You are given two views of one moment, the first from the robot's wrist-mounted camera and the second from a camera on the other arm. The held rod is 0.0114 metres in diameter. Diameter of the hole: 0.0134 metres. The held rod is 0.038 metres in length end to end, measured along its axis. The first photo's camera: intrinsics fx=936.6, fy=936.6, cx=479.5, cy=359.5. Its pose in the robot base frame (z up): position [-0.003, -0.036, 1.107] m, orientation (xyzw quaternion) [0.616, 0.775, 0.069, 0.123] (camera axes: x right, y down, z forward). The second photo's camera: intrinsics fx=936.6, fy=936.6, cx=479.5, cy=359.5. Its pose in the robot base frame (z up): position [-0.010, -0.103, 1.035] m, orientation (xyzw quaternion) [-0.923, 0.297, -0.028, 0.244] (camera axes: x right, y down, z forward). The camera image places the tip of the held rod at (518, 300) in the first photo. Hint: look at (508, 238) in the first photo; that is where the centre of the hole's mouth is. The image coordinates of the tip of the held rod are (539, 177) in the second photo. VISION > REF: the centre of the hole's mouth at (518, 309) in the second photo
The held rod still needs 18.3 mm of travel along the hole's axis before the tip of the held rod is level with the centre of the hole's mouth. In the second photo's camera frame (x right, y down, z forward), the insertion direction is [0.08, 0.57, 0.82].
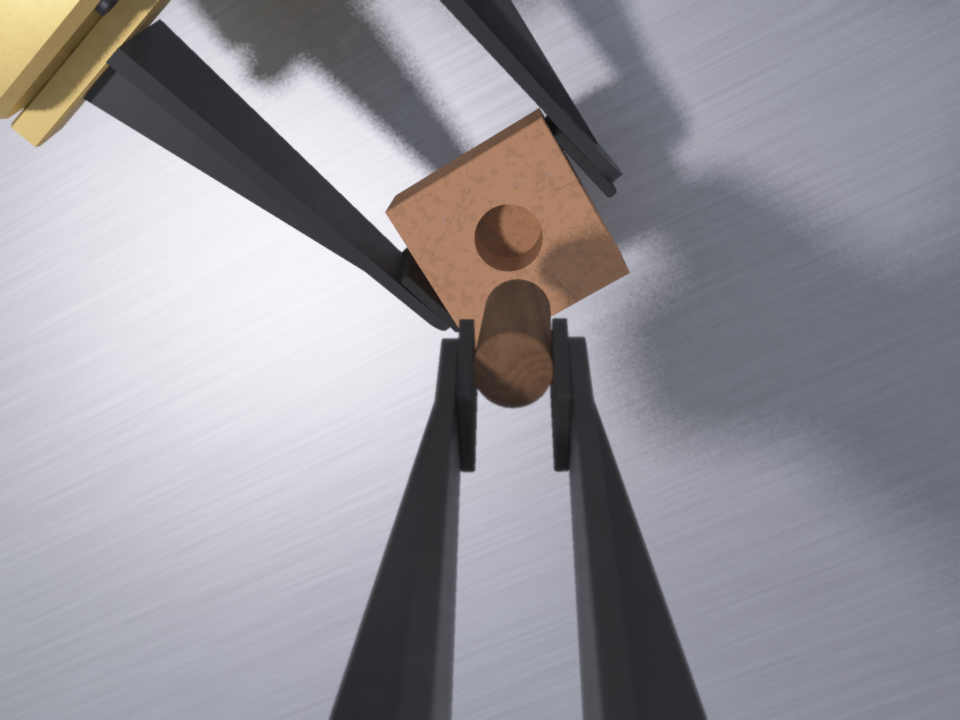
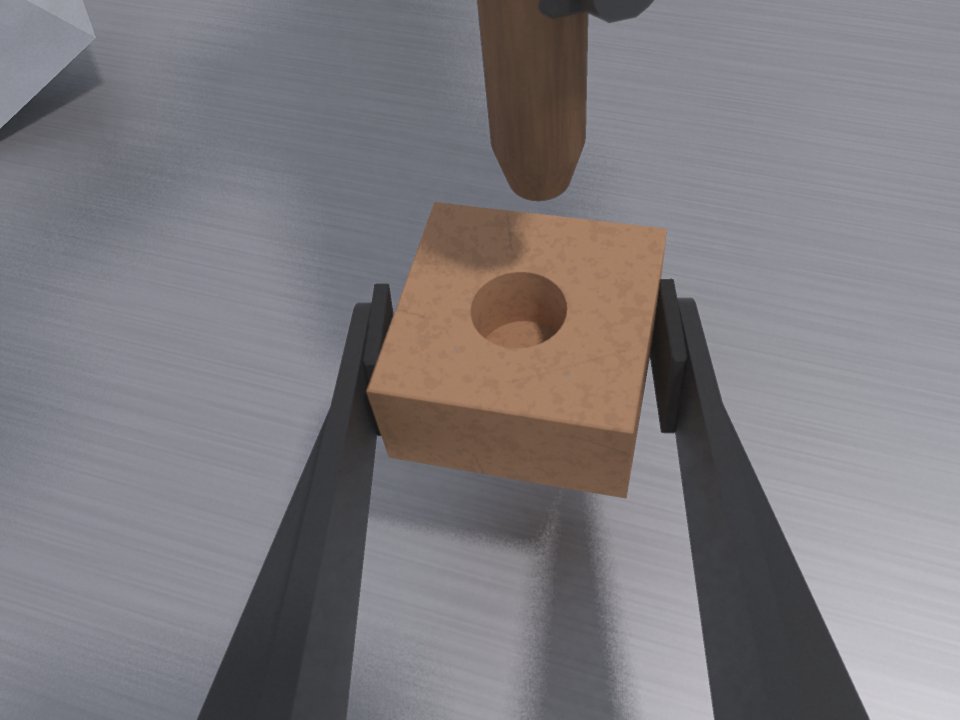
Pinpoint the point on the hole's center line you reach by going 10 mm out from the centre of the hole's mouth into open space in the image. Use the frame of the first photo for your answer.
(508, 250)
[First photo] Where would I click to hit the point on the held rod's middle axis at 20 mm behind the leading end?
(515, 333)
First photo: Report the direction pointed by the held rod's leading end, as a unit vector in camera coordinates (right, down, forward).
[0.06, -0.32, 0.95]
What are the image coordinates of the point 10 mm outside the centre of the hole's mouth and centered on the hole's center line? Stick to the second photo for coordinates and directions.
(514, 261)
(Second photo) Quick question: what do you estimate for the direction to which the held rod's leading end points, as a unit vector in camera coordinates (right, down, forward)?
[0.08, 0.53, 0.84]
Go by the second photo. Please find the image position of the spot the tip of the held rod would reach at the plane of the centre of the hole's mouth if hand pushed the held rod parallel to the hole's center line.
(543, 271)
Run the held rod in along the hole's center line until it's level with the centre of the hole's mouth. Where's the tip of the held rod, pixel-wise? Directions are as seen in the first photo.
(517, 274)
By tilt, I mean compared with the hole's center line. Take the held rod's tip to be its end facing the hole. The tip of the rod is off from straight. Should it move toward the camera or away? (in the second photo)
toward
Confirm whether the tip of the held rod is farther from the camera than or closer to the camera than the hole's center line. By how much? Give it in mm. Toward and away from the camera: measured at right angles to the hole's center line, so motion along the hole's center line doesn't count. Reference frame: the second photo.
6.4 mm farther
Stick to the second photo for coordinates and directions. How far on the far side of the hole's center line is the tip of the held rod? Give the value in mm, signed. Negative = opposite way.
6.4
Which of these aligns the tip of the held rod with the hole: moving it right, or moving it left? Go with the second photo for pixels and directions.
Left
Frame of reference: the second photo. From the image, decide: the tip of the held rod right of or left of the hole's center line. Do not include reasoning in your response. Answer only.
Right
